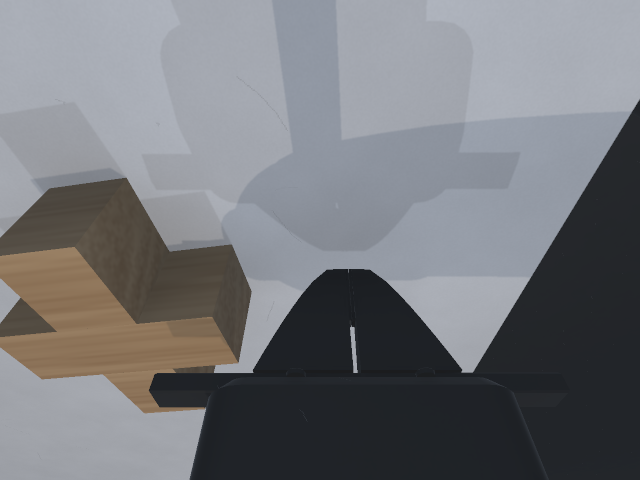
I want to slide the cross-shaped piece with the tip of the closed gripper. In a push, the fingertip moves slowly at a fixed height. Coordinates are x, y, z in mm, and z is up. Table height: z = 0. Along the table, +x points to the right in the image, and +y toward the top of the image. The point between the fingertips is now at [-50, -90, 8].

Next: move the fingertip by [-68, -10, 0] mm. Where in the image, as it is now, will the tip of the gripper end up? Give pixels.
[180, 289]

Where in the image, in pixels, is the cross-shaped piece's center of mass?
[136, 312]

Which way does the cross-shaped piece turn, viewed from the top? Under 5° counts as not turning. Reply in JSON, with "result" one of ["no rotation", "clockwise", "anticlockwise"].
{"result": "no rotation"}
